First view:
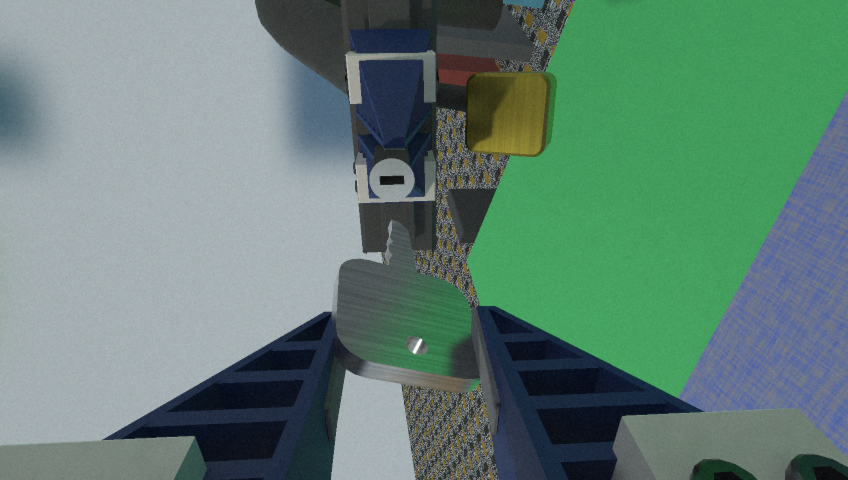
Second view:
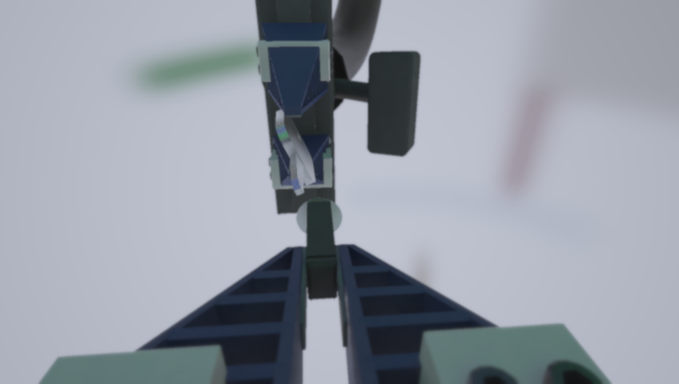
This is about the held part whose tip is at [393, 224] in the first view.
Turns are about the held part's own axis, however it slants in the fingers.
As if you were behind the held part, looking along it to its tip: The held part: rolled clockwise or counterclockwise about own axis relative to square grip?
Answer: Clockwise
